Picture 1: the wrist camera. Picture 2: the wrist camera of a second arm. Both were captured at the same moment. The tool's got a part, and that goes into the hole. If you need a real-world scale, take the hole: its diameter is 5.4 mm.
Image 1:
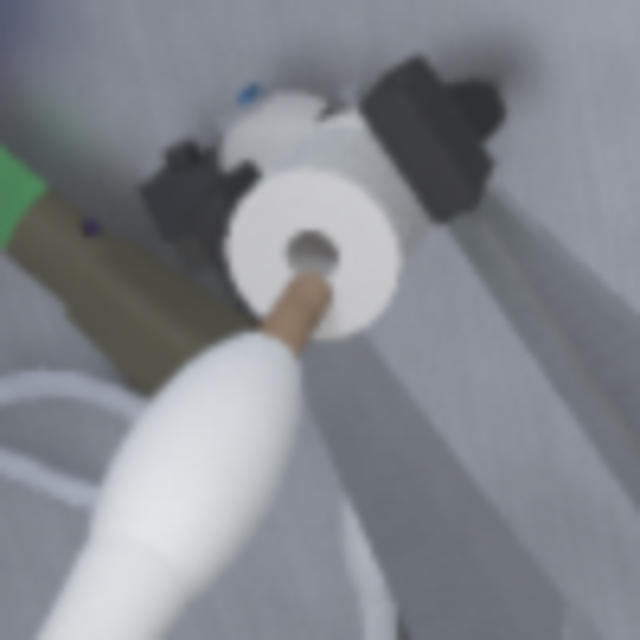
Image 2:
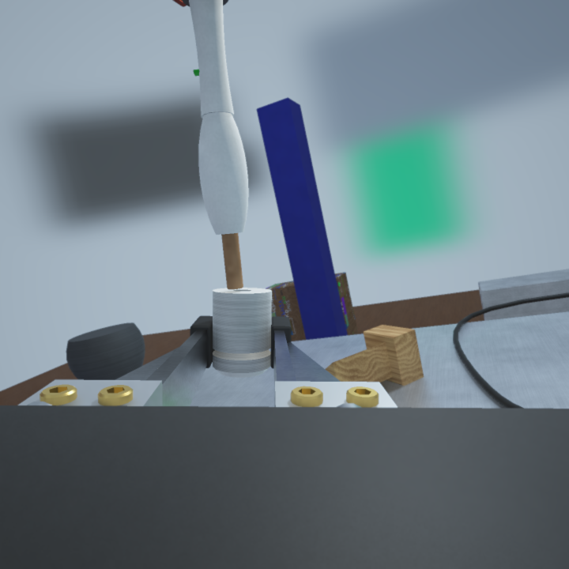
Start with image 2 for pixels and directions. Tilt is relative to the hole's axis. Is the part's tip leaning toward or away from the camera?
It's leaning away from the camera.

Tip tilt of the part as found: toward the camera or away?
As found, the tip is tilted 3° away from the camera.

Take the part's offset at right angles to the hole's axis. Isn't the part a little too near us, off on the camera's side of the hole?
Yes

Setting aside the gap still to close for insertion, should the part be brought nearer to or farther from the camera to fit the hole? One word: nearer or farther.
farther

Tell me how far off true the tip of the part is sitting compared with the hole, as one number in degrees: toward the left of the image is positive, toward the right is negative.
-6°

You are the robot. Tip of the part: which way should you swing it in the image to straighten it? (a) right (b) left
b
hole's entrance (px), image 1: [312, 256]
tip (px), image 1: [311, 291]
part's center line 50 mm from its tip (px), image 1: [119, 602]
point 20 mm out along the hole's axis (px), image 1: [254, 334]
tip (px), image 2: [235, 288]
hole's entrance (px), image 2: [242, 290]
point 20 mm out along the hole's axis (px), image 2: [242, 221]
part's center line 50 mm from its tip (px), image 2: [216, 106]
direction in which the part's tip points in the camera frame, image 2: [0.09, 0.99, 0.14]
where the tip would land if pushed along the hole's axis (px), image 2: [235, 291]
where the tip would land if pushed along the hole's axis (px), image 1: [313, 288]
